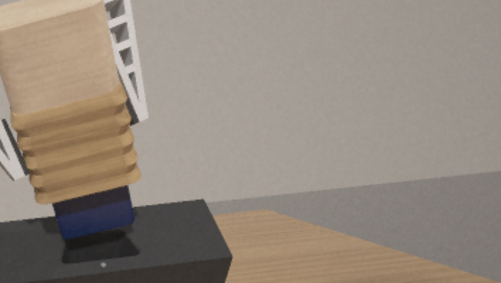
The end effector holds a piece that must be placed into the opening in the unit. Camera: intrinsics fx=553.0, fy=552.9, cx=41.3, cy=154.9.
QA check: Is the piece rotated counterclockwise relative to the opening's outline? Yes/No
No

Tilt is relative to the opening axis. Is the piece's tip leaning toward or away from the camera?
It's leaning toward the camera.

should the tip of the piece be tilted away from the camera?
yes

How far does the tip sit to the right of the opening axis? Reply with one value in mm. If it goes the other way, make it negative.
-1.1

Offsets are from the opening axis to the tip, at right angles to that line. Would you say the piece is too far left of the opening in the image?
Yes

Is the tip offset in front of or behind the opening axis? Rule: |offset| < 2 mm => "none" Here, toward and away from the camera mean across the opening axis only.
behind

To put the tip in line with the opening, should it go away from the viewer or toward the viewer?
toward

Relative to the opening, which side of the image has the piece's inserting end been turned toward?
Right

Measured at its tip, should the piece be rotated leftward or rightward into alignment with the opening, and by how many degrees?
Leftward, 13°

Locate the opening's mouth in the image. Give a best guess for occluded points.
(98, 245)

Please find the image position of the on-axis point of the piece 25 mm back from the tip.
(85, 177)

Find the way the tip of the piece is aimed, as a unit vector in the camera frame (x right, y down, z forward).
[0.24, 0.81, 0.54]

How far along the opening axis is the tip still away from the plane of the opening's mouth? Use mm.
8.0 mm

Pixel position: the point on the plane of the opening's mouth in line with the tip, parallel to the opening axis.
(96, 234)

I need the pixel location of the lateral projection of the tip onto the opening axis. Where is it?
(98, 233)

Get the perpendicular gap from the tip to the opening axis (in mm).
6.4
